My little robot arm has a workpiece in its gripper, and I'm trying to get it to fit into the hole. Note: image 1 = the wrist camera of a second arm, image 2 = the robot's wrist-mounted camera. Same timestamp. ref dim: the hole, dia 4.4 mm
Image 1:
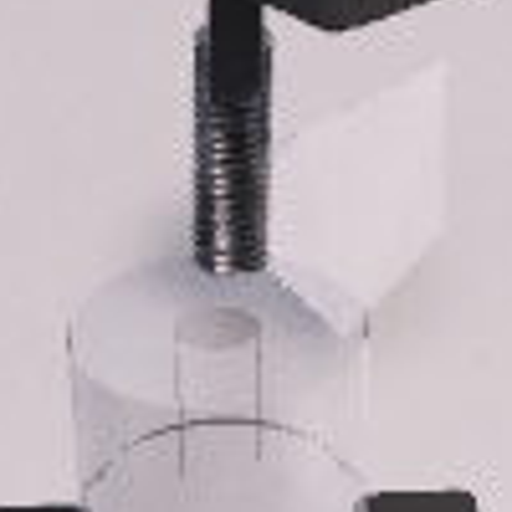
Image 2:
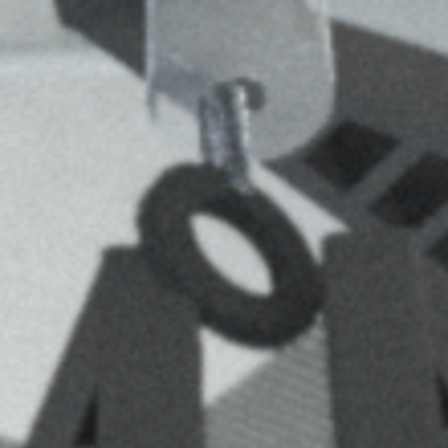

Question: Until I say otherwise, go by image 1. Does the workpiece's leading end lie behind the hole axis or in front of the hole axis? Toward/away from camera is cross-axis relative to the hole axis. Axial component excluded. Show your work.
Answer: Image 1: tip at [230, 262], hole at [216, 327]
Image 2: tip at [220, 97], hole at [240, 97]
Let g be the gap along the axis, d the offset away from image 1's camera, and s the offset to the right in image 1
s ≈ 0.8 mm
In image 1 it looks 3.3 mm out along the axis: 0.86 g + 0.51 d = 3.3
In image 2 it looks -0.1 mm out along the axis: 0.69 g - 0.45 d - 0.57 s = -0.1
Solving: g = 2.3 mm, d = 2.7 mm
So: behind
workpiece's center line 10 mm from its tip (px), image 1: [232, 82]
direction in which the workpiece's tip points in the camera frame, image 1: [0.00, 0.78, 0.62]
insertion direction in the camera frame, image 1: [0.04, 0.78, 0.63]
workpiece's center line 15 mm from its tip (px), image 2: [230, 227]
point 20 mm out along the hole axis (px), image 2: [250, 278]
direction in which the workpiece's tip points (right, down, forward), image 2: [-0.04, -0.75, 0.66]
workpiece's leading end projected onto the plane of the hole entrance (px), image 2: [219, 78]
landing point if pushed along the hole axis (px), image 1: [231, 300]
